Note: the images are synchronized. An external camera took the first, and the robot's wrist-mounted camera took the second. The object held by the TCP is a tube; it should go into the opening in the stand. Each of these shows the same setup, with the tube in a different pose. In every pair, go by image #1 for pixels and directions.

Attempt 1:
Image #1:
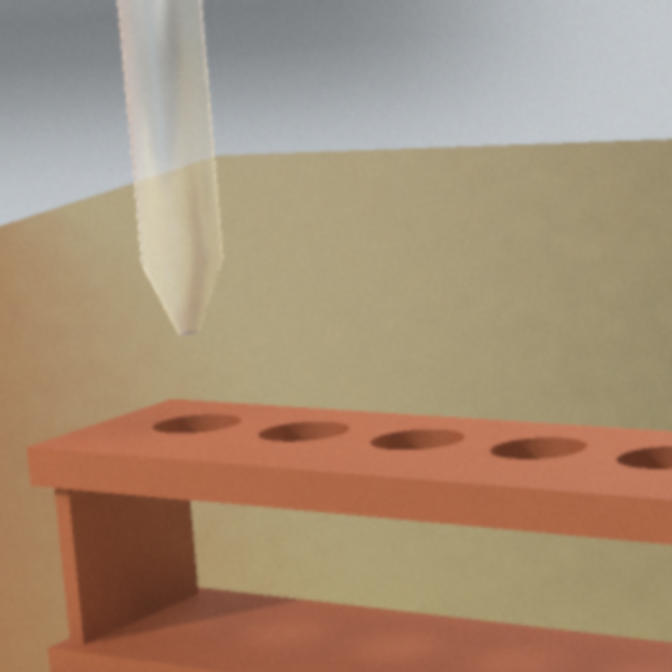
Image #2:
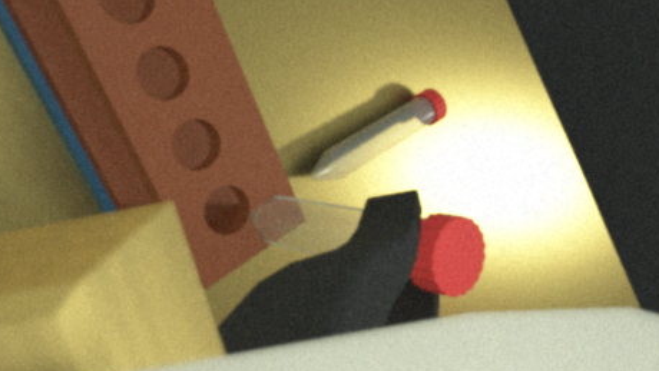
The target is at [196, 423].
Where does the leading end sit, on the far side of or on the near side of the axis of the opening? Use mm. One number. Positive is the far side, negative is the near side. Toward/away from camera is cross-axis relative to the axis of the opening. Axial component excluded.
0.0

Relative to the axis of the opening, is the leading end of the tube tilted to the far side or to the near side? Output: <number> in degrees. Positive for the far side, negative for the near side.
0

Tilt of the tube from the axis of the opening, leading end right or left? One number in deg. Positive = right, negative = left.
0
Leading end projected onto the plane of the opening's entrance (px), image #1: [196, 423]
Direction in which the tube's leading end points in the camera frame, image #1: [0.07, 0.97, 0.23]

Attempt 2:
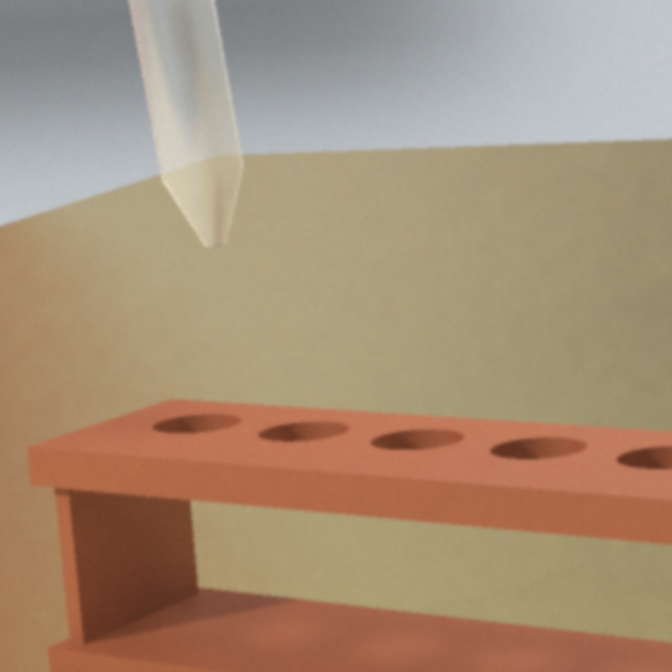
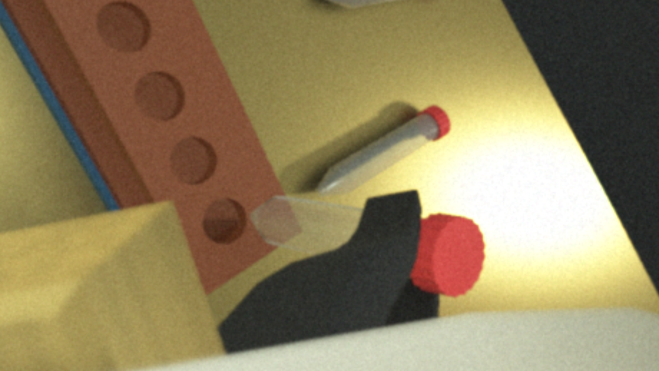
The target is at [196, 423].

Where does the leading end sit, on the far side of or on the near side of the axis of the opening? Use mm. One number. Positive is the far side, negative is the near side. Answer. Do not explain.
-1.5

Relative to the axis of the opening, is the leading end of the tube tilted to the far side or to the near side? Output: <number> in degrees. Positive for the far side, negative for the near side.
-1

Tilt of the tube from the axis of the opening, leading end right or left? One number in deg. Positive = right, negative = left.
5
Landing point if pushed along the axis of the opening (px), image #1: [231, 422]
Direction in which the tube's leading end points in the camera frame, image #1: [0.16, 0.96, 0.21]

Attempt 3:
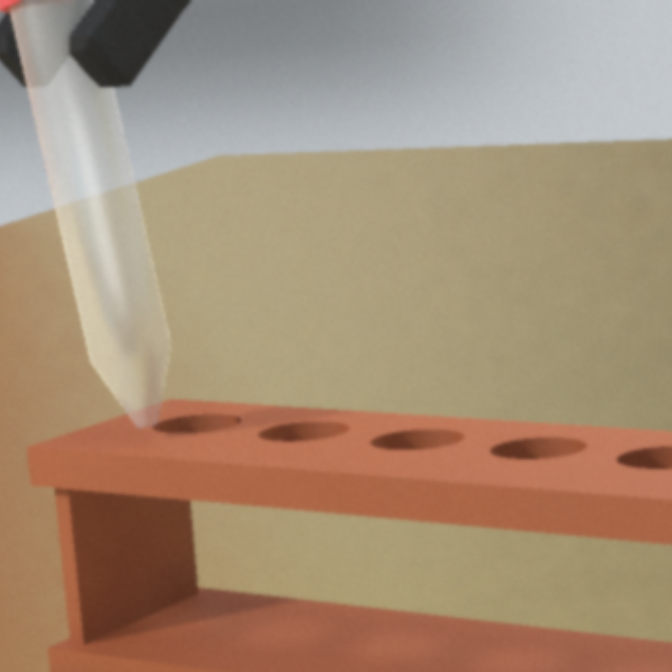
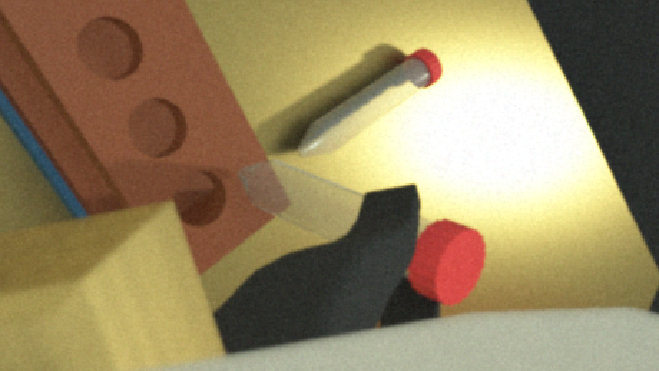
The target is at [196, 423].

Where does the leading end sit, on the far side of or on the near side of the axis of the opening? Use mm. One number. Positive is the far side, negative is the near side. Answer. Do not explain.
-10.2

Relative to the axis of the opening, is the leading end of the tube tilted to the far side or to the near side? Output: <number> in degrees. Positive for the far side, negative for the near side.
-9

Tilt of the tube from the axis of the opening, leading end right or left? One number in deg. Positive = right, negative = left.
8
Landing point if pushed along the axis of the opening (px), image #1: [149, 440]
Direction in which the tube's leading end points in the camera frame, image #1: [0.21, 0.97, 0.08]

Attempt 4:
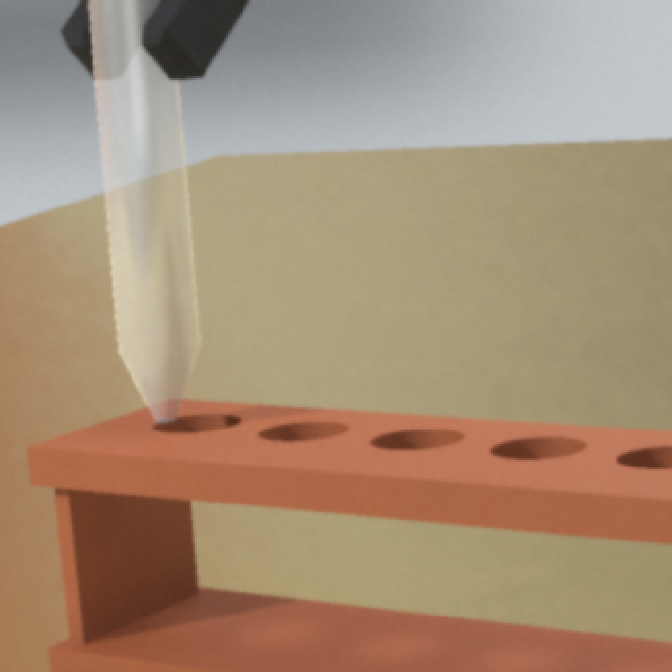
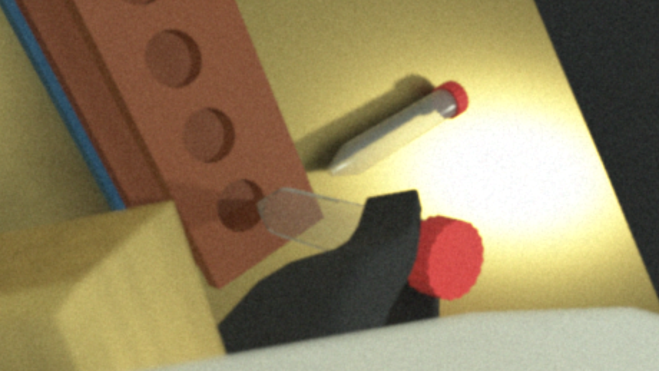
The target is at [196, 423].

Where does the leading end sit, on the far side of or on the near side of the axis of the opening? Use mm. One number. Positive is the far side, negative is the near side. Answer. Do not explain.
-2.2

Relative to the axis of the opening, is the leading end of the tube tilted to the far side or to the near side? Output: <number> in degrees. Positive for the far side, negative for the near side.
-3

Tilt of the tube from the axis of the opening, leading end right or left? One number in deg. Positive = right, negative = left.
0
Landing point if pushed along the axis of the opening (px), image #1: [166, 429]
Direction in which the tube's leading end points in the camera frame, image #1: [0.07, 0.98, 0.18]
